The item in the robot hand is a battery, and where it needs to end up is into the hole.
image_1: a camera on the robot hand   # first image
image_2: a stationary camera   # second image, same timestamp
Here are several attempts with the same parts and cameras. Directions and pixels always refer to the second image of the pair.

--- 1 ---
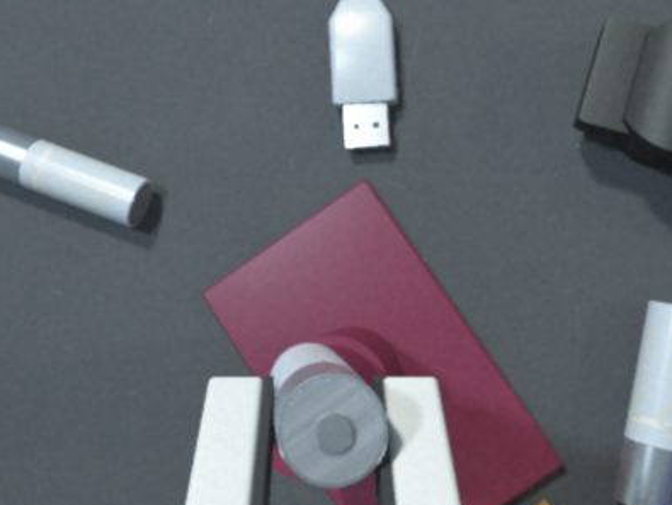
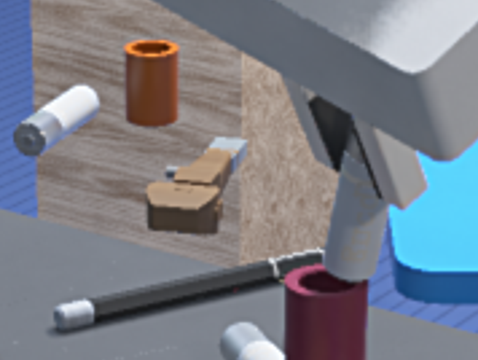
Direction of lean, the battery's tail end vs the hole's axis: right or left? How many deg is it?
right, 9°

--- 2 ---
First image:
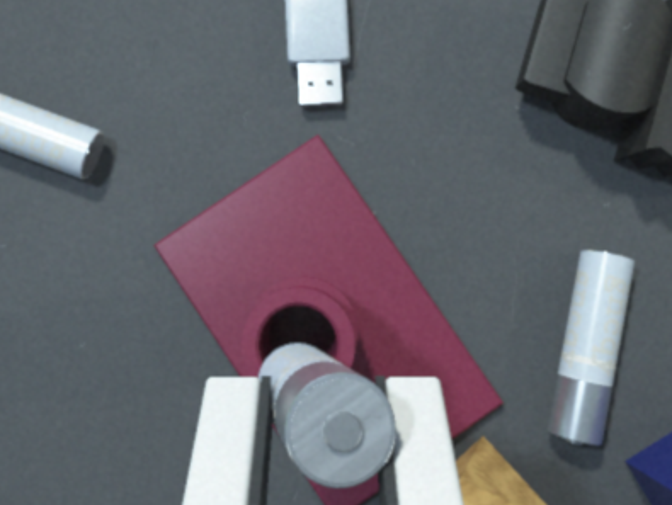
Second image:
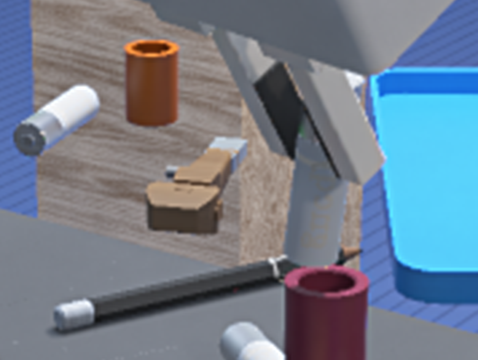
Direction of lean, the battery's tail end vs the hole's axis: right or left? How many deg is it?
right, 6°

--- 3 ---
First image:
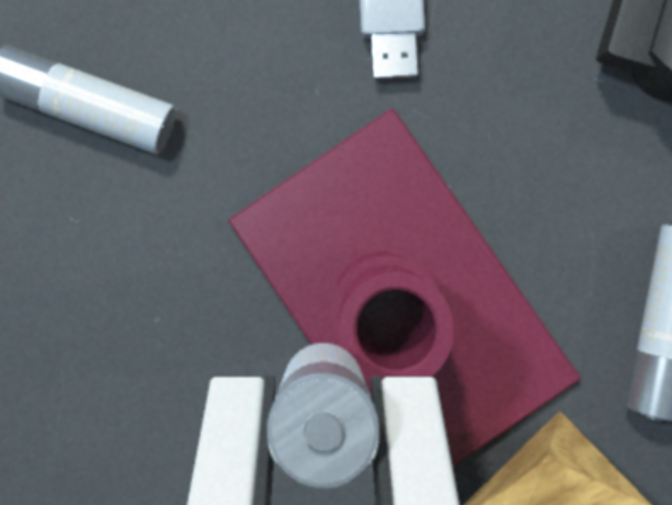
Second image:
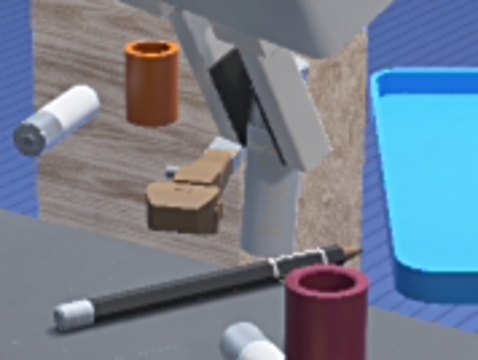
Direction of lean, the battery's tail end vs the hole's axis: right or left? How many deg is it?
right, 3°
